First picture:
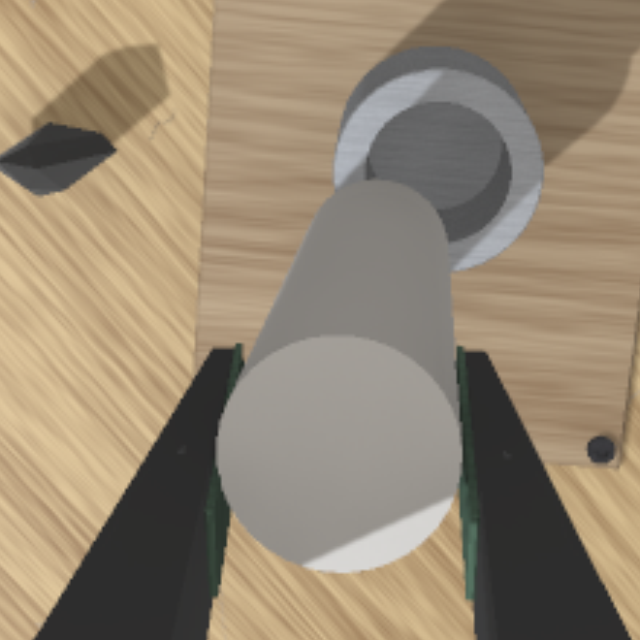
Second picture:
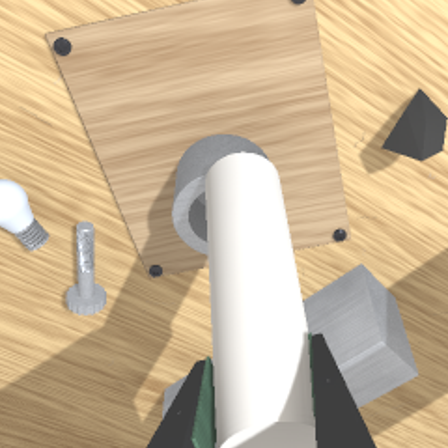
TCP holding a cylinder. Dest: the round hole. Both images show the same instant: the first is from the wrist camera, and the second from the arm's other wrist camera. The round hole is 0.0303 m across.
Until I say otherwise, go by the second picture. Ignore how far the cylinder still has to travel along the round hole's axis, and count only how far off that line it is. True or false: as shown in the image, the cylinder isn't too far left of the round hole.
True

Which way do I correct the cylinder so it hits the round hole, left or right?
left

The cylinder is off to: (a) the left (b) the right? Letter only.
b

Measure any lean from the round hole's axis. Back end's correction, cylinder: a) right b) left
b

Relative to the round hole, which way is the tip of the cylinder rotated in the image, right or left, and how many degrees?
Left, 3 degrees

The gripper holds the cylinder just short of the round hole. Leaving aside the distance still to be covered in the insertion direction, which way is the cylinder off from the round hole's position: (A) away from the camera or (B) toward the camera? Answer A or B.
B

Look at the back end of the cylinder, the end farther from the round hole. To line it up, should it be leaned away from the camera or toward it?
Toward it
